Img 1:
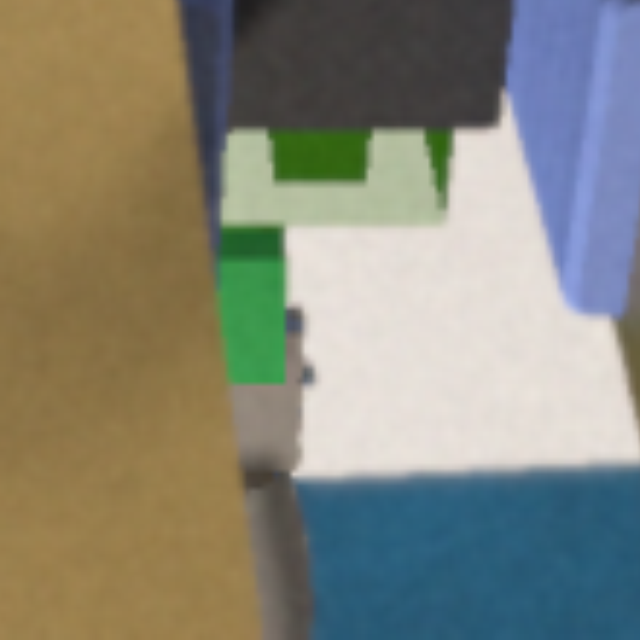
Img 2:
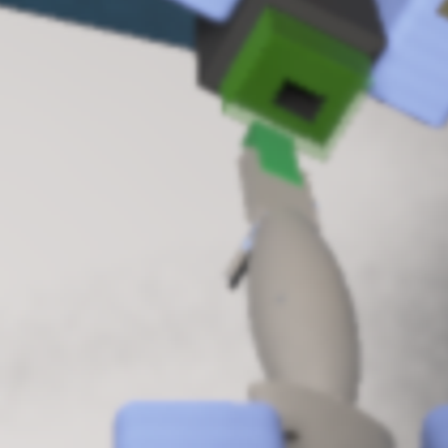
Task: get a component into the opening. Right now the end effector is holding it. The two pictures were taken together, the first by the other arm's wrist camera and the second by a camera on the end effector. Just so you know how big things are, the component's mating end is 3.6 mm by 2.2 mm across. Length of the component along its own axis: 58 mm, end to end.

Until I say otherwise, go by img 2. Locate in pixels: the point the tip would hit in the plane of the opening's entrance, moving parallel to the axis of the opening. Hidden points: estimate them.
(261, 102)
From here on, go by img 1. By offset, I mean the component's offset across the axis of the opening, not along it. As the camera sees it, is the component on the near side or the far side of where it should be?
the far side
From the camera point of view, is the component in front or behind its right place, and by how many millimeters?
Behind, 1.2 mm
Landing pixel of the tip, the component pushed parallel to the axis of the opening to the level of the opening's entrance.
(254, 133)
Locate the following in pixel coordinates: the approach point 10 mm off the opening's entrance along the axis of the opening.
(304, 319)
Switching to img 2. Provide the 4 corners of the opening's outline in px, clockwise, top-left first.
(285, 77), (328, 98), (312, 124), (270, 103)
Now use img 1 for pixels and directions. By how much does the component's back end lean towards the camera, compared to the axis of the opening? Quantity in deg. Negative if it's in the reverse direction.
-1
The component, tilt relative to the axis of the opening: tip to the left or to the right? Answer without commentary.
Left
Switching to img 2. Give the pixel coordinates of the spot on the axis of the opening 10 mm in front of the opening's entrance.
(308, 154)
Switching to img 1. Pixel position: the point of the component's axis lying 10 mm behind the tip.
(244, 392)
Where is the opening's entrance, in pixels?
(317, 160)
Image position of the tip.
(246, 241)
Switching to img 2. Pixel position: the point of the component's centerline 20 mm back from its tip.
(292, 267)
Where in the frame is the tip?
(266, 137)
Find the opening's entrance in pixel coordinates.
(299, 100)
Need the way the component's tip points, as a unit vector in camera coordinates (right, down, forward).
[-0.01, -0.41, 0.91]
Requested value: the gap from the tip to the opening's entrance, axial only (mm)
6.7
